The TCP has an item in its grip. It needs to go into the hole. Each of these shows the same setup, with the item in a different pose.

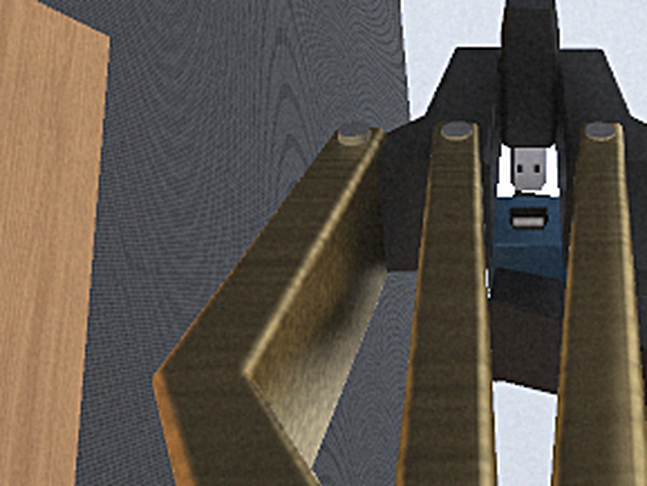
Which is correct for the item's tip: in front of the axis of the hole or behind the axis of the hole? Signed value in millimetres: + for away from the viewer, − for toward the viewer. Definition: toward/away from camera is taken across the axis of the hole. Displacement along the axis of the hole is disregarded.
3.0
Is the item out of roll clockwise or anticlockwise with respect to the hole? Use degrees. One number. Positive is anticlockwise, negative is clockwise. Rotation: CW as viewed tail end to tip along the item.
-1
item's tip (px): [528, 180]
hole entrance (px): [528, 218]

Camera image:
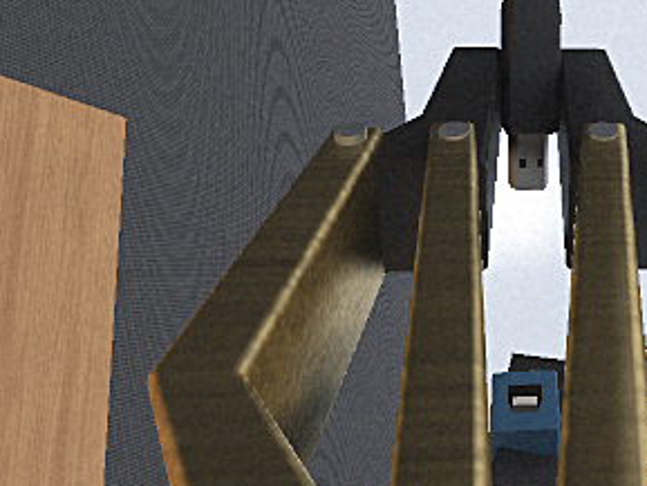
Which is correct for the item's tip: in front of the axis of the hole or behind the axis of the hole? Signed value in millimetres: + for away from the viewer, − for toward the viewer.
-3.0
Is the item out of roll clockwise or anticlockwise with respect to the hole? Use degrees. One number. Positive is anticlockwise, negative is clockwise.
7
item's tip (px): [528, 186]
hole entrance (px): [524, 398]

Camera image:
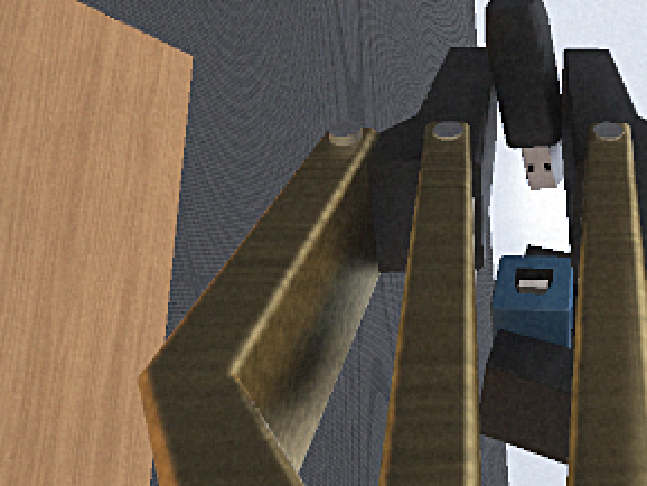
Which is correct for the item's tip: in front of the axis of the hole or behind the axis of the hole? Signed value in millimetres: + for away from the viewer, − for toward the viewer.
6.1
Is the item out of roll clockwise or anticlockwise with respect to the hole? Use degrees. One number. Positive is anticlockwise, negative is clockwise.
-3
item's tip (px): [545, 180]
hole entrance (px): [533, 280]

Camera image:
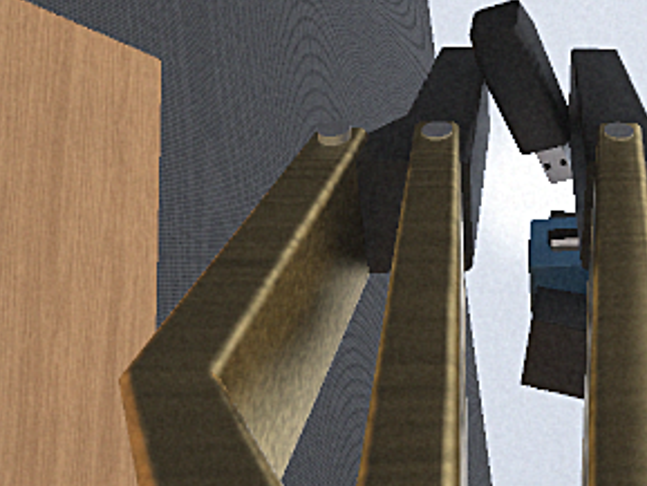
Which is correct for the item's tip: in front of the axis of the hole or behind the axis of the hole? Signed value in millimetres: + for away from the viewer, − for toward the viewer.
0.2
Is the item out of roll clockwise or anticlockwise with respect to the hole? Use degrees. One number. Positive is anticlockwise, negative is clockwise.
-2
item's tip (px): [563, 170]
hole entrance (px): [565, 239]

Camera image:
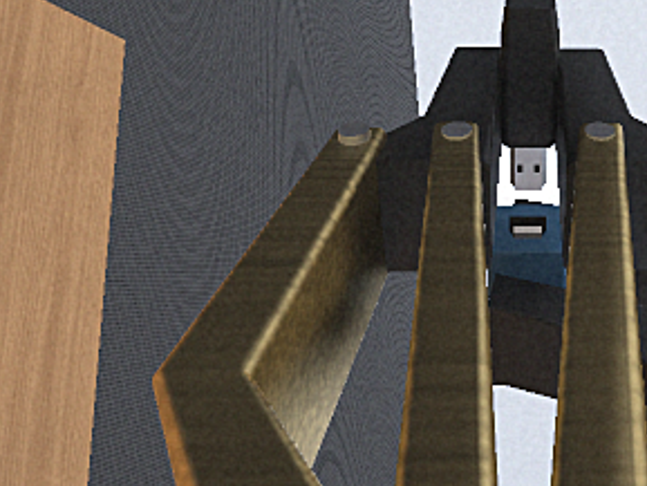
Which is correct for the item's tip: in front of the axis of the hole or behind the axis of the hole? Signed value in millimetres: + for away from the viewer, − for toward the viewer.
0.0
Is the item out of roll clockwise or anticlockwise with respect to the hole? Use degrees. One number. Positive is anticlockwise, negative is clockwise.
0
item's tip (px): [528, 180]
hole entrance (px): [527, 226]

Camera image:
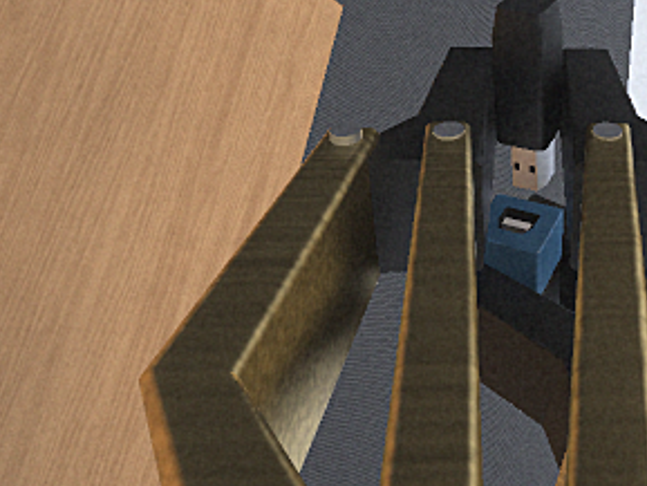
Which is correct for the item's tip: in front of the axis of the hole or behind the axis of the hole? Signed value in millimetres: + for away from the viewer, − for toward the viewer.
0.6
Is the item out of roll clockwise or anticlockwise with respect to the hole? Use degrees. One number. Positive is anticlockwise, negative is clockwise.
1
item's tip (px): [531, 179]
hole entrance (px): [517, 220]

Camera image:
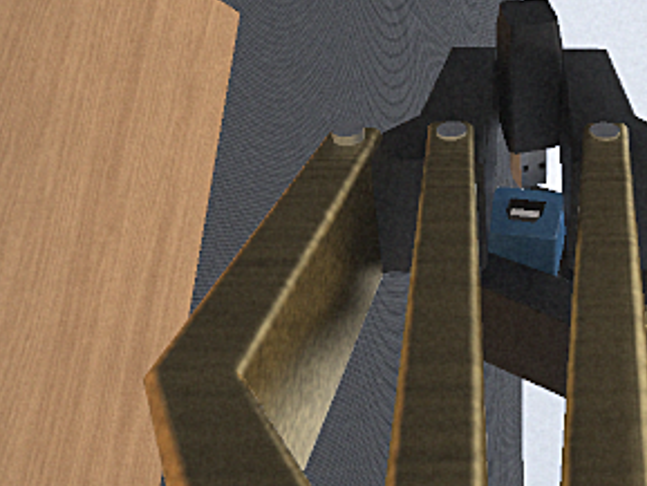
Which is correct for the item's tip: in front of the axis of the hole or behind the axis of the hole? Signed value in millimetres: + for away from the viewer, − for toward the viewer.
0.6
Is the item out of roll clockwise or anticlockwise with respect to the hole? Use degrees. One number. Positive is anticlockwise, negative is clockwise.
24
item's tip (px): [530, 175]
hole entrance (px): [524, 210]

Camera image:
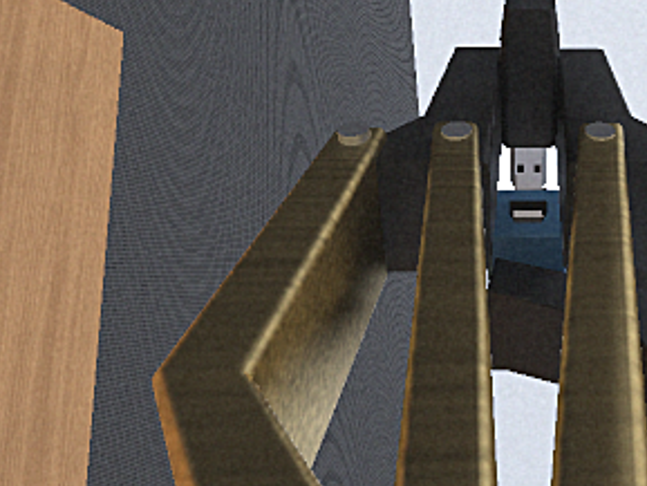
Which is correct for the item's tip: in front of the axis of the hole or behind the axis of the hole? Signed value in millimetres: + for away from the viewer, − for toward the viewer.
-0.1
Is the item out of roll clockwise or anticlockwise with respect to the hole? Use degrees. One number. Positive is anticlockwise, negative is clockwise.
0
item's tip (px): [528, 180]
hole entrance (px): [528, 211]
